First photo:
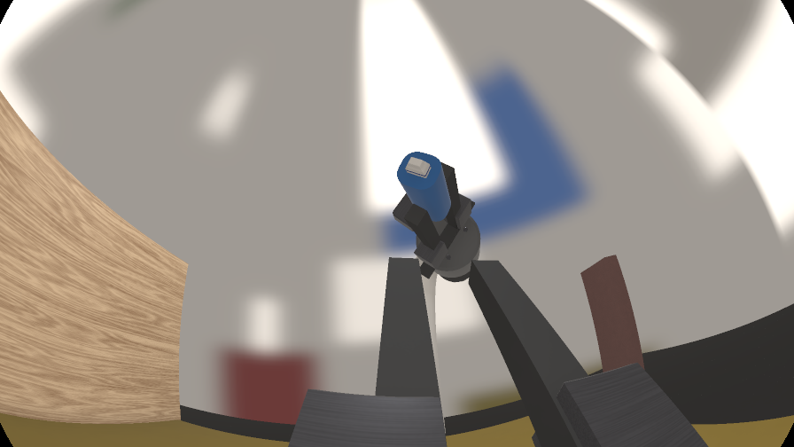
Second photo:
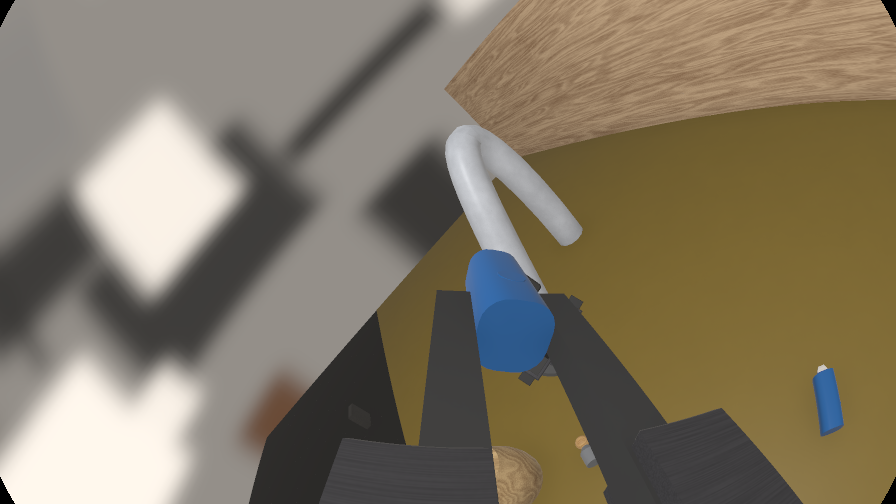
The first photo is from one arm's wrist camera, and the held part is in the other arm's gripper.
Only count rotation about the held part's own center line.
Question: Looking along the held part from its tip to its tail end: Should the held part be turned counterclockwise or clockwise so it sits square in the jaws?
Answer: clockwise
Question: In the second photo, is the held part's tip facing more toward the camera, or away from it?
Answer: away
